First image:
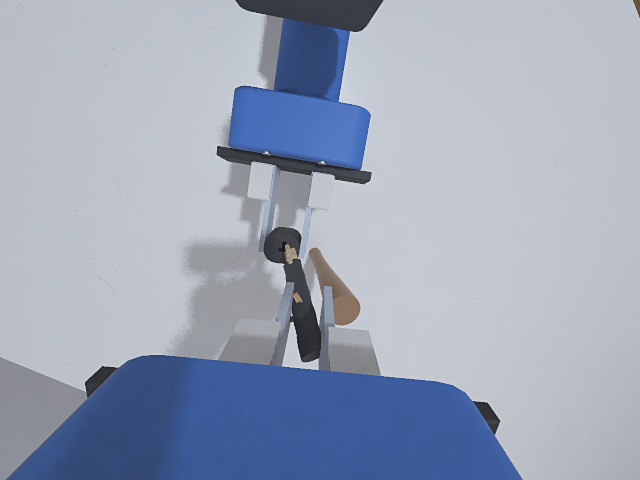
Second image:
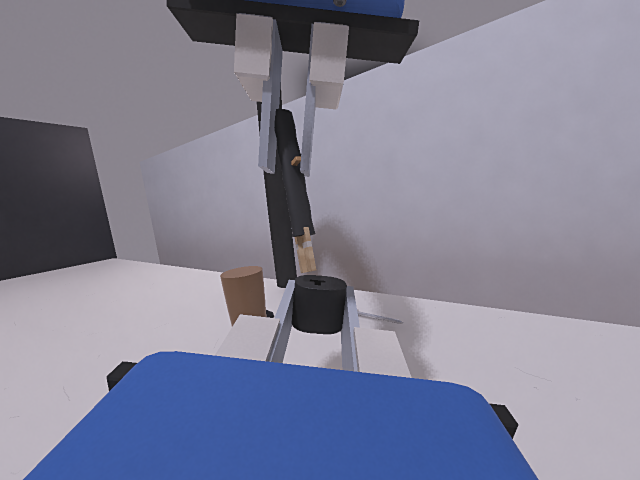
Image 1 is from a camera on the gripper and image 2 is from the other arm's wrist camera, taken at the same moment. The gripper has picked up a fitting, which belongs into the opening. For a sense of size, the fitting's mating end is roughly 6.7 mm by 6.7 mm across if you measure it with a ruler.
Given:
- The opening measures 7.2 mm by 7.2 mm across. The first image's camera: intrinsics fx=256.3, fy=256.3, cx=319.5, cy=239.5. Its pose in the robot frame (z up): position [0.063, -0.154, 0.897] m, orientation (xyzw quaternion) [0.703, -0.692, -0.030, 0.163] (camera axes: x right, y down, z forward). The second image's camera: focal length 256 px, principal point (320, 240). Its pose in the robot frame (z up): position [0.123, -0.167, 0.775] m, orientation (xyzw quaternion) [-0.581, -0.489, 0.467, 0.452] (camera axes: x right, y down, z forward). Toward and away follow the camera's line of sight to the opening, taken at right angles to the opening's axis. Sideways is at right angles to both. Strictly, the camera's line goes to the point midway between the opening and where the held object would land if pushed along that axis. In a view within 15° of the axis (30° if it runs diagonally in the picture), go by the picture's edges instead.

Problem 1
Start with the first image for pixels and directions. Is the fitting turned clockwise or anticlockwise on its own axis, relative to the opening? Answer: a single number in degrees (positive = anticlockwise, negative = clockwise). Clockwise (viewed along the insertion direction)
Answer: 28
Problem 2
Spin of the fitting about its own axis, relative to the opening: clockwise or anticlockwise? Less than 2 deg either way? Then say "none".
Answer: anticlockwise
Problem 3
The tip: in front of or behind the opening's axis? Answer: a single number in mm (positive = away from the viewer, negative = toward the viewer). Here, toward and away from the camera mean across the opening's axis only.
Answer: -2.1
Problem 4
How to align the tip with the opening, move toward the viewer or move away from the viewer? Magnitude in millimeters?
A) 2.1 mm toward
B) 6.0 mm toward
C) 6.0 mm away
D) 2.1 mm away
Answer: D
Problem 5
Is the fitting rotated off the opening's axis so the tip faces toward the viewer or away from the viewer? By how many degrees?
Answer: toward, 10 deg
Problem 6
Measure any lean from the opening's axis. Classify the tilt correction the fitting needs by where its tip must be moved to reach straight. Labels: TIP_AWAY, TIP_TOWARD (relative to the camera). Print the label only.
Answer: TIP_AWAY
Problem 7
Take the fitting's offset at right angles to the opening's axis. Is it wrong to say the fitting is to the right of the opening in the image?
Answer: No
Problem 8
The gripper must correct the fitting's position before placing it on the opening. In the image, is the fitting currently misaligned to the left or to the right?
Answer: To the right
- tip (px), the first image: (288, 248)
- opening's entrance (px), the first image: (283, 246)
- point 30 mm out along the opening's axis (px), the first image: (275, 263)
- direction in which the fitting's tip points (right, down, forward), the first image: [-0.23, -0.52, 0.82]
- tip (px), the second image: (310, 271)
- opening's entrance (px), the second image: (317, 282)
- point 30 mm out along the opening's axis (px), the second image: (324, 214)
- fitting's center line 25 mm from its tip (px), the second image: (300, 215)
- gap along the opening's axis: 5.1 mm
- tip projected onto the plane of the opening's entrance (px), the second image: (309, 282)
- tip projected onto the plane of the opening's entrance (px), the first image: (289, 245)
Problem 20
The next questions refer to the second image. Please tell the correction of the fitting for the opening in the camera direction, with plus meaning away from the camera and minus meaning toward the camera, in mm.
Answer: +1.1 mm
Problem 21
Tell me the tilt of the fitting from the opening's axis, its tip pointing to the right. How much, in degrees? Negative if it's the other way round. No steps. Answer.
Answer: 16
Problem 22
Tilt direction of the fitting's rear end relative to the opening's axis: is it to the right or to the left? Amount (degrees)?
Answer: left, 16 deg
